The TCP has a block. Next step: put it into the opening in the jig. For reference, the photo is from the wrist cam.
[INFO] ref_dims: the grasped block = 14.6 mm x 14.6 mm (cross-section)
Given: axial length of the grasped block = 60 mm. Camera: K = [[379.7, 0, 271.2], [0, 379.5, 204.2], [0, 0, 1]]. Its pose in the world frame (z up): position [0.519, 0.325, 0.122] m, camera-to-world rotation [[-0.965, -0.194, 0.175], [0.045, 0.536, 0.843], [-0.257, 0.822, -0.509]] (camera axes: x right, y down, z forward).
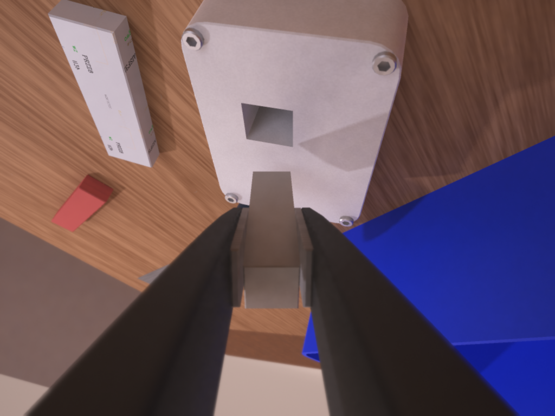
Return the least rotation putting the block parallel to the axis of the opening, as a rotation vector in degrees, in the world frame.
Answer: [-29, 15, 0]
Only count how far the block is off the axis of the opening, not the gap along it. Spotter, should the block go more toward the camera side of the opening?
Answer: Yes
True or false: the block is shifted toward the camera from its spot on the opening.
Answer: False
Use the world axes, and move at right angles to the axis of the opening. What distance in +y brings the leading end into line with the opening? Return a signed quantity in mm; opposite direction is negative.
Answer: -21.7
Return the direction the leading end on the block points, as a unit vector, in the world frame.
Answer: [0.25, 0.48, -0.84]
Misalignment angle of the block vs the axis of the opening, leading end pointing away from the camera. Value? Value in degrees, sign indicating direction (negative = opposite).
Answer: 32
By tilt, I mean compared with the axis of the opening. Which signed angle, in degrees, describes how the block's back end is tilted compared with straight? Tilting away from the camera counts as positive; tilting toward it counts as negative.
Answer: -32°
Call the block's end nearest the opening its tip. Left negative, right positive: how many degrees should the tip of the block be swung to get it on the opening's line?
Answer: 7°
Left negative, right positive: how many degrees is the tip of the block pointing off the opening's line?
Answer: -7°
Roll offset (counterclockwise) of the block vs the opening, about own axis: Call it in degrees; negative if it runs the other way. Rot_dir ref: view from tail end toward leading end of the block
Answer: 1
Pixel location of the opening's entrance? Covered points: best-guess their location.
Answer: [268, 126]
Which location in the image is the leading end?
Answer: [271, 187]
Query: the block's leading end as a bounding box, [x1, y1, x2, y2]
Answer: [252, 171, 290, 203]
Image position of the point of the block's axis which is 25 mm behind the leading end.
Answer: [271, 220]
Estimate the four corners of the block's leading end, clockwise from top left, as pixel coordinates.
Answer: [252, 171], [290, 171], [289, 203], [253, 203]
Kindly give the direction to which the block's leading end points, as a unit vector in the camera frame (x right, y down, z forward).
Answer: [0.00, -0.48, 0.88]
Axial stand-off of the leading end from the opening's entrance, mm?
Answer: 12.2 mm
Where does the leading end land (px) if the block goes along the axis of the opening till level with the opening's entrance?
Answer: [279, 164]
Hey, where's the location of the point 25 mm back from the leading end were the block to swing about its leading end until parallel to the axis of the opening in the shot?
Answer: [254, 242]
